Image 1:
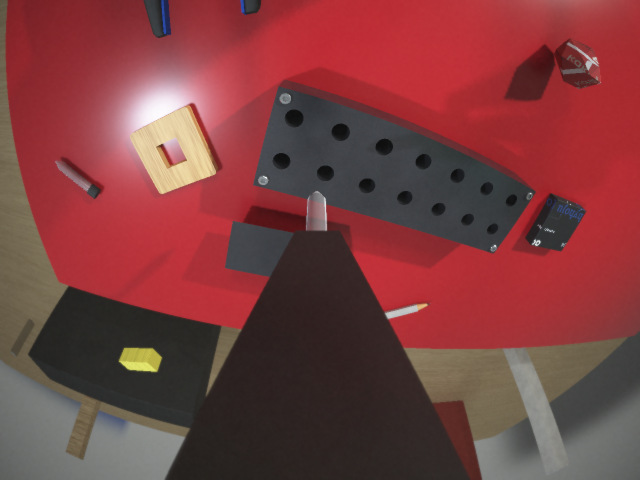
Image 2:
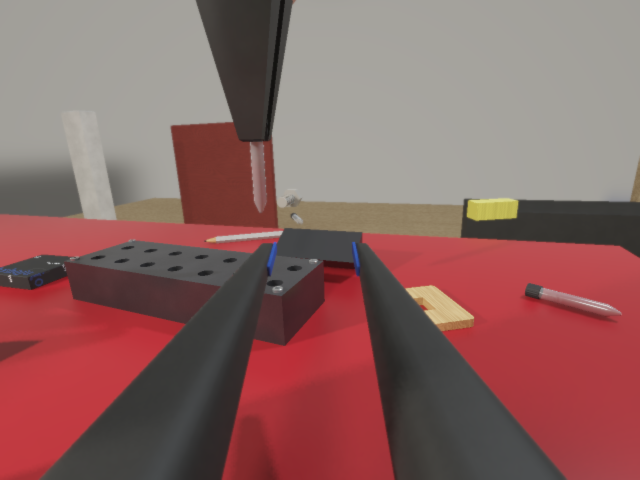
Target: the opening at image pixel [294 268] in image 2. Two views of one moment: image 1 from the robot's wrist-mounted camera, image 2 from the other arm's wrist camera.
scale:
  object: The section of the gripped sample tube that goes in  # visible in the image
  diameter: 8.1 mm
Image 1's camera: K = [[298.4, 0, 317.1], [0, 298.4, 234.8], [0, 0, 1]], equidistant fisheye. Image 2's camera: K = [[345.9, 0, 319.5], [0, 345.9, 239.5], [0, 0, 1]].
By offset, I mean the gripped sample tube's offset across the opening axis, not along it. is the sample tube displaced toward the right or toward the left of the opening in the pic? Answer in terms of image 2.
toward the left
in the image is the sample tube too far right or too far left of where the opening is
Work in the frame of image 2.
too far left
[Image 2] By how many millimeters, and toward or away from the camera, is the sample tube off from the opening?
4.3 mm away from the camera.
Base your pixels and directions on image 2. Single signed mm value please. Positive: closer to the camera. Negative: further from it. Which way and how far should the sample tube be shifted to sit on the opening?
4.3
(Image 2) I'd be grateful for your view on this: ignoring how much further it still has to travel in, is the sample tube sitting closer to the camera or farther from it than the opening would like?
farther
